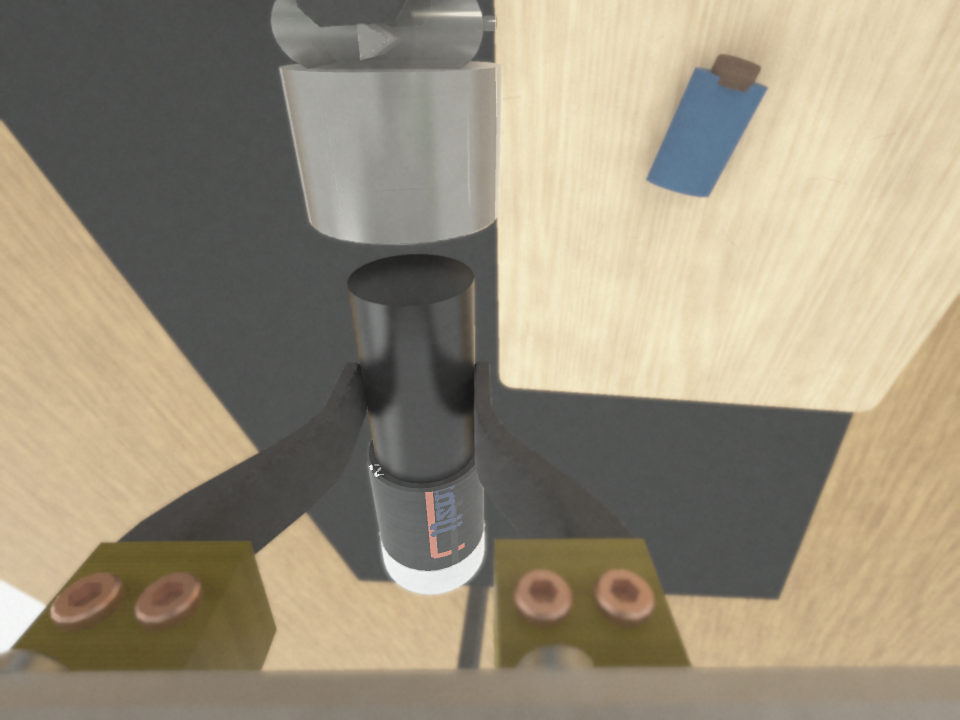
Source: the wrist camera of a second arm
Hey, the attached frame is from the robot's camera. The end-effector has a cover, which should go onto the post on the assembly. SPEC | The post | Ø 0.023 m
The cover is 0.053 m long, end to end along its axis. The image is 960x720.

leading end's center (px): (406, 212)
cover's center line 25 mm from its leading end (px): (392, 49)
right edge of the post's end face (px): (473, 273)
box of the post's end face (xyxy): [347, 254, 473, 306]
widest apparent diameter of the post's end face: 126 px
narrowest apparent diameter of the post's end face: 52 px
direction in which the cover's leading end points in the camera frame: [0.00, 0.83, 0.55]

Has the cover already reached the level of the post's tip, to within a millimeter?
no
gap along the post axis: 10 mm
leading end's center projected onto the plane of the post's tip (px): (410, 264)

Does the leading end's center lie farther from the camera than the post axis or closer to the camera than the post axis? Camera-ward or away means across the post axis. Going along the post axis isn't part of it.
farther

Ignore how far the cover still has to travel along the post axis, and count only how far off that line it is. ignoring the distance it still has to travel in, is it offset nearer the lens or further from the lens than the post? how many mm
further from the lens, 6 mm
